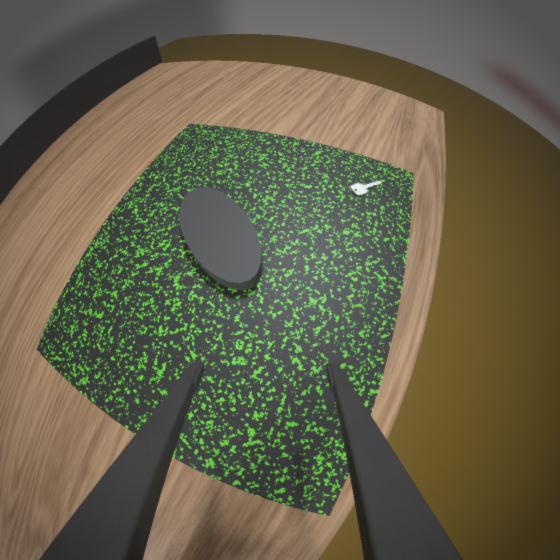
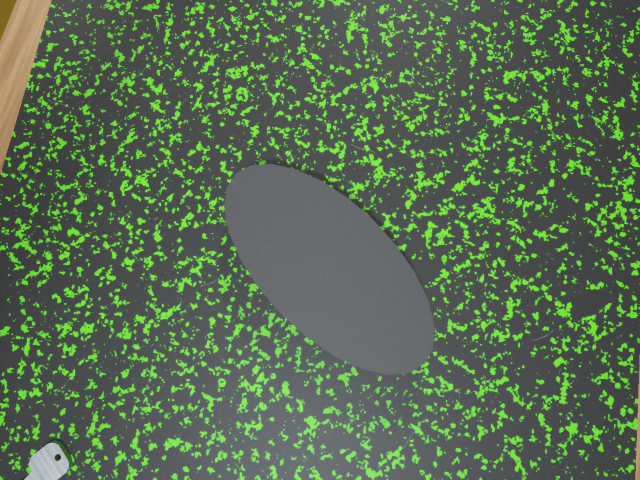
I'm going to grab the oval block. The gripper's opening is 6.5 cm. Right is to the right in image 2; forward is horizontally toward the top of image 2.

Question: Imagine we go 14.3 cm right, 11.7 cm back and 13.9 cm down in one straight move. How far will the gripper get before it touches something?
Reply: About 17.3 cm
